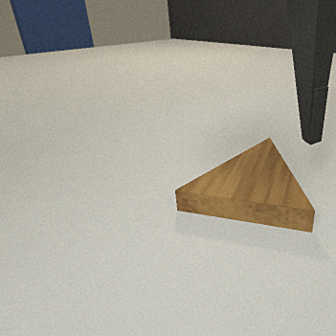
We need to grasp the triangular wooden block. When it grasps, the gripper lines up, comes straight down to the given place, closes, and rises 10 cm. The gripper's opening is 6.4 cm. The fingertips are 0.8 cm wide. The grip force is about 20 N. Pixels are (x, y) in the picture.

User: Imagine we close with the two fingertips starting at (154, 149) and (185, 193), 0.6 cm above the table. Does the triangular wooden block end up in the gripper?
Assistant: No
